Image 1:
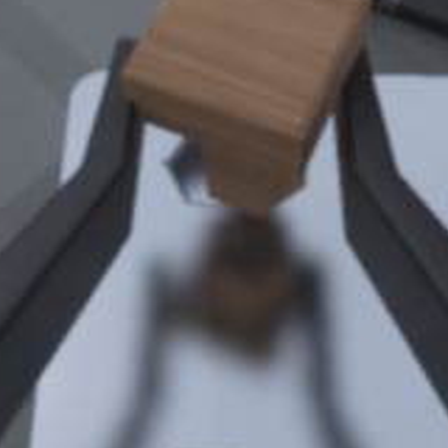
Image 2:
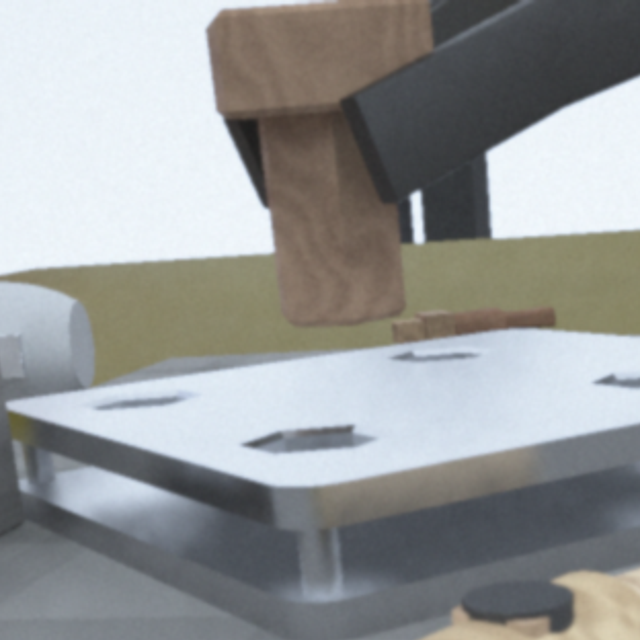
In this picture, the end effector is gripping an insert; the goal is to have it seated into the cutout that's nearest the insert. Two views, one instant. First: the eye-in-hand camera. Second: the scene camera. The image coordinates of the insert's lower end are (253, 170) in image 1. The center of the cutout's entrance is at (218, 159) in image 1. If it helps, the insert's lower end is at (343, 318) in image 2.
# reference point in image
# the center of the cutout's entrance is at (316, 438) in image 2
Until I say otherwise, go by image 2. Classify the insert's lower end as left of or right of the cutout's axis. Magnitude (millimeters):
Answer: 5.4 mm right

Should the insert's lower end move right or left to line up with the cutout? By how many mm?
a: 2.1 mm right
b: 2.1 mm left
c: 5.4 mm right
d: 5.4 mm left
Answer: d

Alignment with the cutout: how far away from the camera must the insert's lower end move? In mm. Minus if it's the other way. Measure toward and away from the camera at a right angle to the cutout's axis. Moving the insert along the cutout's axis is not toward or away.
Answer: -10.5

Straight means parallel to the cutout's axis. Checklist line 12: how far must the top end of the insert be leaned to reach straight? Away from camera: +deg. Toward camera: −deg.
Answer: 3°

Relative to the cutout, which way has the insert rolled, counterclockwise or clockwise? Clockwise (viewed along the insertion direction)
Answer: clockwise

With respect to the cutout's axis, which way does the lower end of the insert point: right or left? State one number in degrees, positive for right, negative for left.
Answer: 1

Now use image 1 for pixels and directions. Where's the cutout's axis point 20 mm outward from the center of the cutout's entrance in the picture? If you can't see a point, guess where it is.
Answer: (217, 107)

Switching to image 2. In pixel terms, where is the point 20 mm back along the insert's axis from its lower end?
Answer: (328, 174)

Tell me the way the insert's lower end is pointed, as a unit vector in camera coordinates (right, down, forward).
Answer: [0.08, 0.94, 0.34]

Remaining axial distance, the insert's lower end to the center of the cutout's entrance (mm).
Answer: 15.3 mm

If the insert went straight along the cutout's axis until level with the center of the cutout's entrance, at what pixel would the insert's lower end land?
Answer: (353, 423)

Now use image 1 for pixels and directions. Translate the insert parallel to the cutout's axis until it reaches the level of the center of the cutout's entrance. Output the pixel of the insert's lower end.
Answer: (252, 207)
